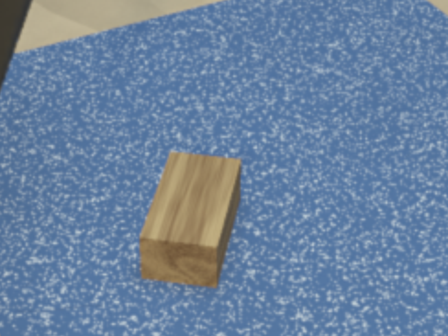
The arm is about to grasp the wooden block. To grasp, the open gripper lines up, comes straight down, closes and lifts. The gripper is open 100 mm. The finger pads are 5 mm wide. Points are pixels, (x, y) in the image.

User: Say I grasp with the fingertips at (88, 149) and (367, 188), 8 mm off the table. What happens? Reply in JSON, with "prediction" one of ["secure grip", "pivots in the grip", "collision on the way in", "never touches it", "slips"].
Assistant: {"prediction": "never touches it"}
